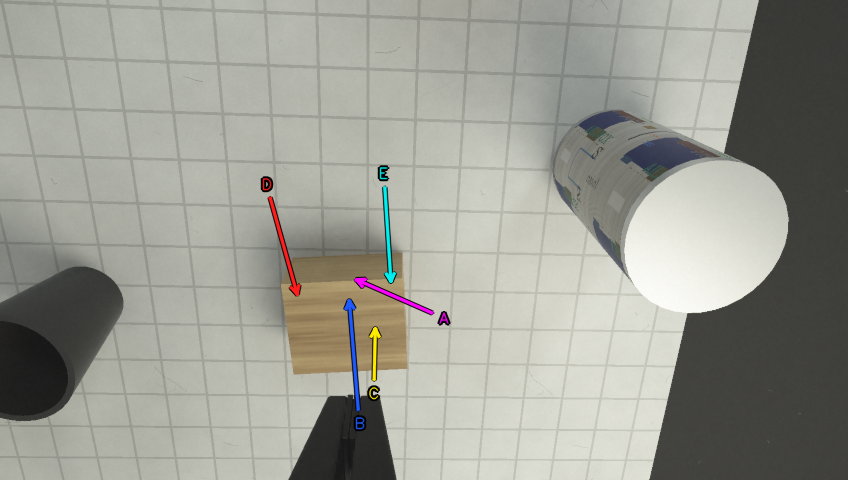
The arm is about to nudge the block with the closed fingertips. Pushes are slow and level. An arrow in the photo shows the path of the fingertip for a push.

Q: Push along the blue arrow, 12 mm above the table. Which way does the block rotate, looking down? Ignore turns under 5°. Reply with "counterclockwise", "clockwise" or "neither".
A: neither
